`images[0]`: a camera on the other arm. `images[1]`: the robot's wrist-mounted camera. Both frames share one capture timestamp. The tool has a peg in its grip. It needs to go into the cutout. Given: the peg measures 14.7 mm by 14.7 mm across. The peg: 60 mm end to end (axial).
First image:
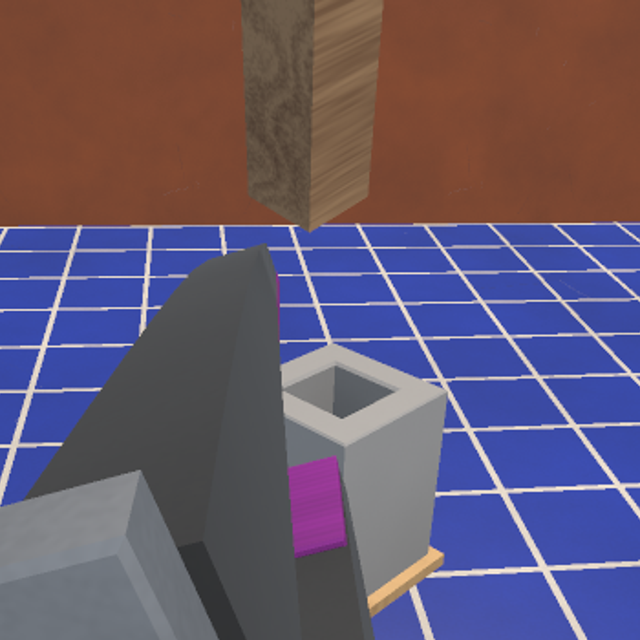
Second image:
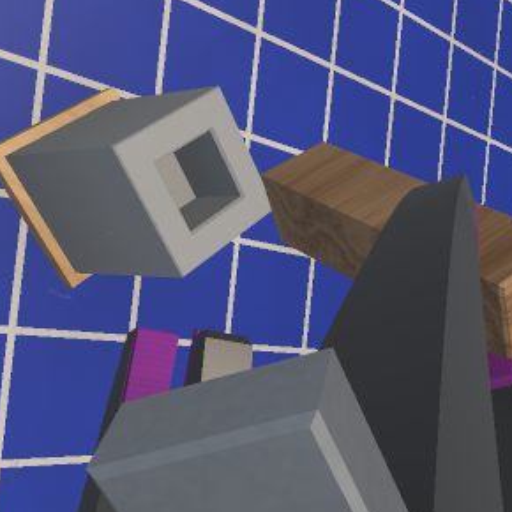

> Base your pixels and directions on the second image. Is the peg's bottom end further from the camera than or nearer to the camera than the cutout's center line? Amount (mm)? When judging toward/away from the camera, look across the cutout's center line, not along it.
Nearer, 9.1 mm
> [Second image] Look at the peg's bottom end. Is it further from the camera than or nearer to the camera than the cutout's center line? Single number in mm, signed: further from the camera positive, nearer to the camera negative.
-9.1
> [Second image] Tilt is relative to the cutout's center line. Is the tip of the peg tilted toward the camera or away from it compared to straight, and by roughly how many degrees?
Away from the camera, 8°
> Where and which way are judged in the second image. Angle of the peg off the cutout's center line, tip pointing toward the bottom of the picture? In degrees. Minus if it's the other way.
-17
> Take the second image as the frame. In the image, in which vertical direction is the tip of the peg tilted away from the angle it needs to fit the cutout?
Up
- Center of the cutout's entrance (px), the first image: (338, 388)
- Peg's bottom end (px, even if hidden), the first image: (308, 199)
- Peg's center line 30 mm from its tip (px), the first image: (311, 28)
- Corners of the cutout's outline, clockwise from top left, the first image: (279, 387), (335, 362), (396, 389), (341, 416)
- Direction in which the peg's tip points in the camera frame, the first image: [-0.02, 0.65, 0.76]
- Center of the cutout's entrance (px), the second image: (202, 180)
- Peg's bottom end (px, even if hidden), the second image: (300, 190)
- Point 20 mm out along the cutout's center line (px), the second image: (263, 177)
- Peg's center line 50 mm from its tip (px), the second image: (490, 279)
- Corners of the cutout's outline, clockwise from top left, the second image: (157, 163), (211, 129), (242, 195), (192, 231)
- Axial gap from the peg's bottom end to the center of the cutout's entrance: 40.1 mm
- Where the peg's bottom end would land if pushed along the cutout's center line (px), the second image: (168, 195)
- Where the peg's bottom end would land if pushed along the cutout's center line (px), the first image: (301, 401)
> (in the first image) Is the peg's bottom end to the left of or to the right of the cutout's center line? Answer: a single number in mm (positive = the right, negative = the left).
-7.2
